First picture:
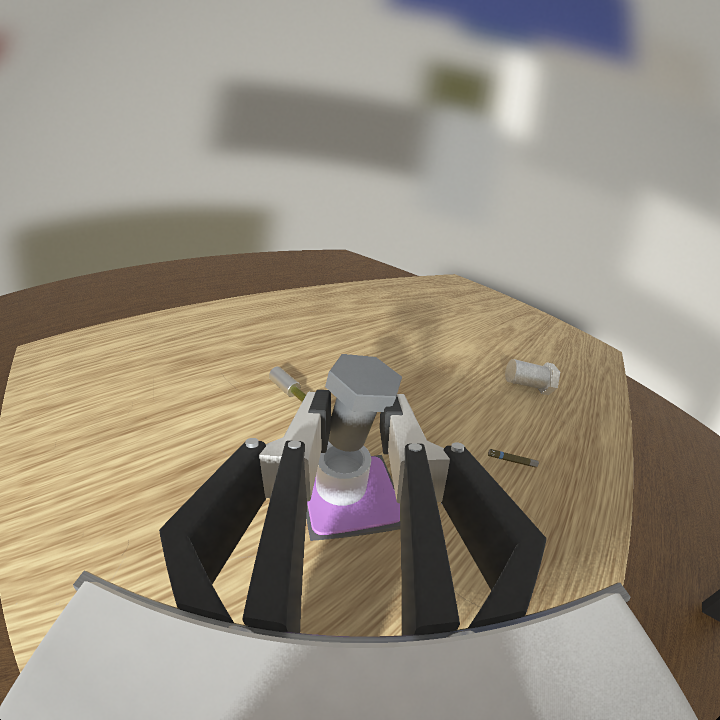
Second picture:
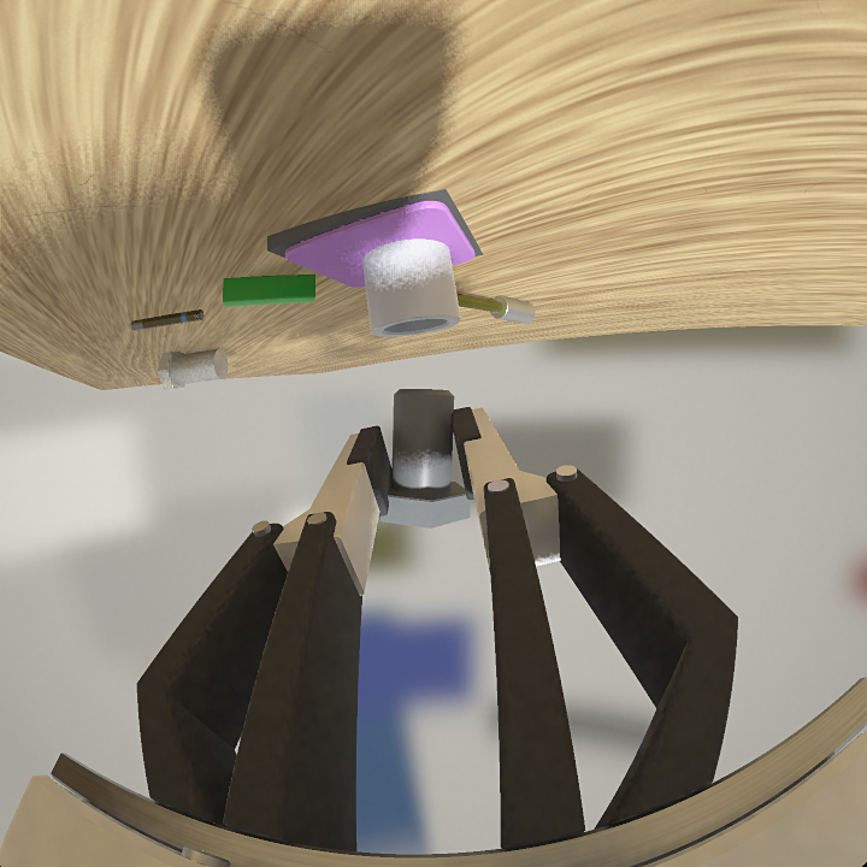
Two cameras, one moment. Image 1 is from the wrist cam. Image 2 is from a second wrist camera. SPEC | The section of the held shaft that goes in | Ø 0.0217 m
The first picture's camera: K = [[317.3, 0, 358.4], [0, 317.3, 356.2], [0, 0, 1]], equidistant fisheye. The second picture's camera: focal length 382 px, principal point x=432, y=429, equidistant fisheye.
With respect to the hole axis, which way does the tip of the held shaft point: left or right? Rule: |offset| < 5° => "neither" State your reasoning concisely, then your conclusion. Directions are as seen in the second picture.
Tip at x=424, y=389
30 mm back along its center line: x=421, y=472
If it were straight, that would be at x=435, y=471
The difference has a component of 14.1 px left
At about 2.75 px/mm, that's 14.1 / 2.75 = 5.1 mm
Its back end leans asin(5.1 / 30) = 10° that way, so its tip points right
Answer: right
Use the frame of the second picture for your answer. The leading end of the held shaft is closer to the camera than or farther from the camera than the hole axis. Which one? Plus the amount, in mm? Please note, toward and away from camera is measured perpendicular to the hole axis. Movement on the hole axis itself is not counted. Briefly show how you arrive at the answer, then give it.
The second picture: tip at x=424, y=389, hole at x=416, y=327
The first picture: tip at x=345, y=439, hole at x=343, y=457
Let g be the gap along the axis, d the offset away from the second picture's camera, and s the offset to the right in the second picture
s ≈ -0.2 mm
In the second picture it looks 22.4 mm out along the axis: 0.98 g + 0.19 d = 22.4
In the first picture it looks 10.1 mm out along the axis: 0.67 g + 0.74 d + 0.03 s = 10.1
Solving: g = 24.5 mm, d = -8.5 mm
Answer: 8.5 mm closer
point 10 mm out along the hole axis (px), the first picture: x=344, y=446
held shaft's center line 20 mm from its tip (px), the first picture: x=354, y=413
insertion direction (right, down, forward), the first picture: [-0.09, 0.86, 0.50]
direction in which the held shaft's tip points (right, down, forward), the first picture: [-0.26, 0.83, 0.50]
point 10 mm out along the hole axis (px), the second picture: x=419, y=352
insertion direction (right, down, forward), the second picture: [-0.14, -0.99, -0.08]
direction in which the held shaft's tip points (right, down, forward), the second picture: [0.03, -1.00, -0.07]
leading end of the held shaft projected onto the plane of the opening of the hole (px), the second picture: x=414, y=323
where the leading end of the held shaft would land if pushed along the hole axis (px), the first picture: x=342, y=467
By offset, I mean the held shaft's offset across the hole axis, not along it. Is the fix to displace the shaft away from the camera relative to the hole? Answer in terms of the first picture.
Yes
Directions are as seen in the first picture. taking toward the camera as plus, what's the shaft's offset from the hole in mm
+8.4 mm
